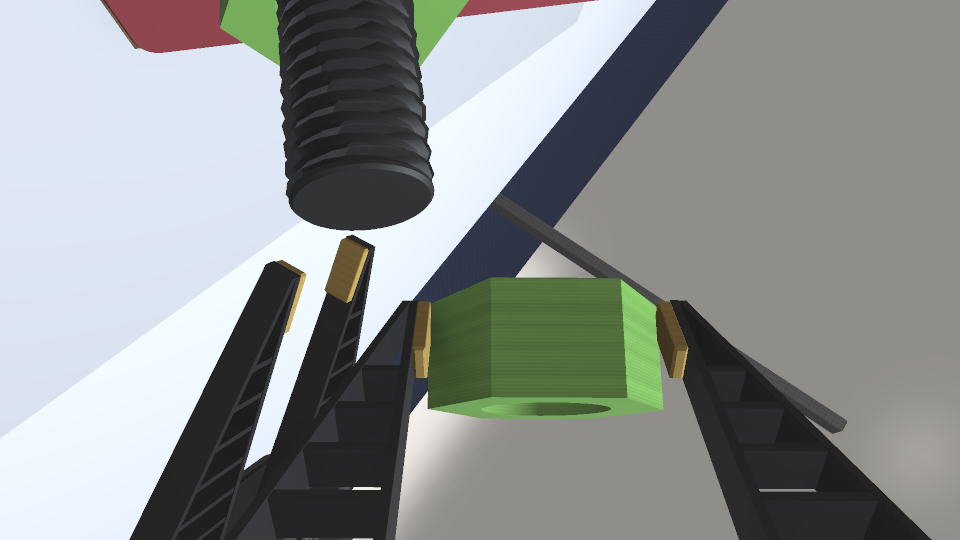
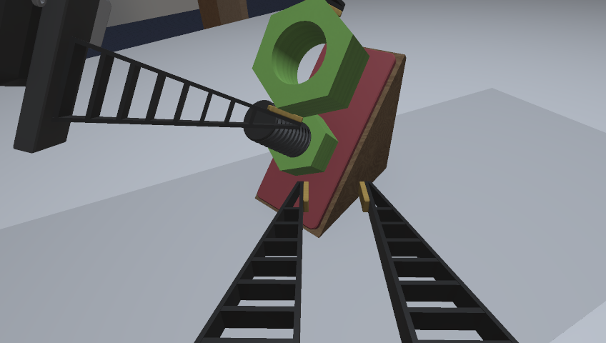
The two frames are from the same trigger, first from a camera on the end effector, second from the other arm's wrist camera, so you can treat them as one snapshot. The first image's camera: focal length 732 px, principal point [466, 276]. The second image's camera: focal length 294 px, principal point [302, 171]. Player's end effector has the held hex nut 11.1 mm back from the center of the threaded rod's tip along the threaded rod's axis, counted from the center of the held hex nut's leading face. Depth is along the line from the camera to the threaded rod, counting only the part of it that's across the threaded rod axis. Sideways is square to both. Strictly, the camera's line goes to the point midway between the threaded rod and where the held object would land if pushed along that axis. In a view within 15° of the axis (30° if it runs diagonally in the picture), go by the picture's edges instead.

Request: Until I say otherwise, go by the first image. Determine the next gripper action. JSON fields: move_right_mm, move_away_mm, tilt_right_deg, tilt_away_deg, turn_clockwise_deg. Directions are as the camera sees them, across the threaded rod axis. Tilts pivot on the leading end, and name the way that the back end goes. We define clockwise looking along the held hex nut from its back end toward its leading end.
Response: {"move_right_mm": -28.9, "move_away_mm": -32.3, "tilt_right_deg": 8, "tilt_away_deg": -3, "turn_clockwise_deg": 0}
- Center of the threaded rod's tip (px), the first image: [362, 202]
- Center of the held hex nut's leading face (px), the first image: [542, 304]
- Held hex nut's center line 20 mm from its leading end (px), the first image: [545, 407]
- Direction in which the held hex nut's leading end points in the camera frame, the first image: [0.00, -0.96, 0.28]
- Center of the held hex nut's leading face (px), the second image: [320, 70]
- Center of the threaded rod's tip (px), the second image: [259, 119]
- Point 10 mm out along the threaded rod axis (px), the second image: [247, 113]
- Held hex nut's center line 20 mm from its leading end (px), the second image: [298, 53]
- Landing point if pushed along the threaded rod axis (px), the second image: [330, 82]
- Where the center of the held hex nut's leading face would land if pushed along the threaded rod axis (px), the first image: [533, 251]
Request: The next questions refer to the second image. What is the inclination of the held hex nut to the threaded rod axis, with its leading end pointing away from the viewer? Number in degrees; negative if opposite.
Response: 5
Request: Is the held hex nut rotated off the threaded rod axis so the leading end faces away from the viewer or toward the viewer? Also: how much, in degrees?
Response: Away, 5°
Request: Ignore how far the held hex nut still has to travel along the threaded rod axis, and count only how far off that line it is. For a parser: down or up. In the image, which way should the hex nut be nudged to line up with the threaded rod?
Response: down
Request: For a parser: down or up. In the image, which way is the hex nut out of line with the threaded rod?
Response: up
